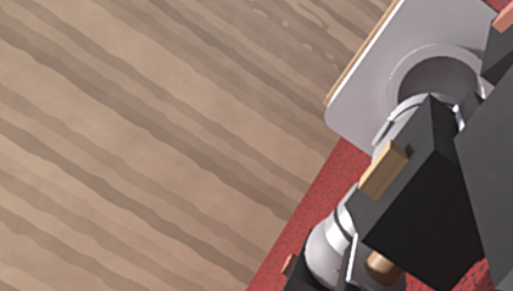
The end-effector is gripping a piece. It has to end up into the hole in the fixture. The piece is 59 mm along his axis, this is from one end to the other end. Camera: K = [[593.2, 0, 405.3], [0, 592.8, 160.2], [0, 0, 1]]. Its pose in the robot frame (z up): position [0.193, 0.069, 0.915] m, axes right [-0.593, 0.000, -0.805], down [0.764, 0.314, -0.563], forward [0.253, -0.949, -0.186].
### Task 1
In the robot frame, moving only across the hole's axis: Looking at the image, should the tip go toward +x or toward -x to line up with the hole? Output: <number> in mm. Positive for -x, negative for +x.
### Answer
7.4
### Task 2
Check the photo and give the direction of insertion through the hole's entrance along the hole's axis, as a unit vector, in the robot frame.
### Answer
[0.00, -1.00, 0.00]
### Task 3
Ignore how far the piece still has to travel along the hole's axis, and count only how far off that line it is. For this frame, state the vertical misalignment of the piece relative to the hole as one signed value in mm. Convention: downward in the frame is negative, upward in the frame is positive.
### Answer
-6.3 mm
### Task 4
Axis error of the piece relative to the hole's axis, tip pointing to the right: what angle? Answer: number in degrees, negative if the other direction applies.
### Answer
1
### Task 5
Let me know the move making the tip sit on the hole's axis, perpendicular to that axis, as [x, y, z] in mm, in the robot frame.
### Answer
[-7.4, 0.0, 0.6]
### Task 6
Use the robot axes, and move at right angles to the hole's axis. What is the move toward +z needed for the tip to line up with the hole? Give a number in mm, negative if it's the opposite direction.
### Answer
0.6
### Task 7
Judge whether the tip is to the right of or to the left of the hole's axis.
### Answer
left
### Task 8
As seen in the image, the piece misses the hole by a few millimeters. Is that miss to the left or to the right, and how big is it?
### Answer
To the left, 4.0 mm
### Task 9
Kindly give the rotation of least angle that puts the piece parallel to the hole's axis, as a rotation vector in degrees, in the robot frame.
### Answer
[0, 0, 1]
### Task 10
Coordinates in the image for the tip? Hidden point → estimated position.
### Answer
(431, 139)
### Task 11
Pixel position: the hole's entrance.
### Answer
(440, 99)
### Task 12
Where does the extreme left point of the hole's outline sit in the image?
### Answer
(397, 99)
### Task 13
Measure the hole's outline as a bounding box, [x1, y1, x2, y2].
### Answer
[397, 55, 484, 141]
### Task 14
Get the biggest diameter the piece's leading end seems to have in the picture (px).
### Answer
92 px
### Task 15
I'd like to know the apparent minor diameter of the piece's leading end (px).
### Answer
87 px
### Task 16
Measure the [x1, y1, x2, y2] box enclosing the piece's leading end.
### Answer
[385, 94, 477, 182]
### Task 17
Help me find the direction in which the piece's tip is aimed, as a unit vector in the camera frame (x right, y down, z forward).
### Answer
[0.01, -0.33, 0.94]
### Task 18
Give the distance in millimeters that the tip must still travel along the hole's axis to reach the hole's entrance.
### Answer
Can't tell exactly when looking along the axis: probably 9 to 30 mm. A side view would settle it.
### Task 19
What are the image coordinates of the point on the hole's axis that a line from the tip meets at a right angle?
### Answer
(445, 118)
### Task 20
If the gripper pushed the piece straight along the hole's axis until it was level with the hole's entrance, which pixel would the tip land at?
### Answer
(428, 118)
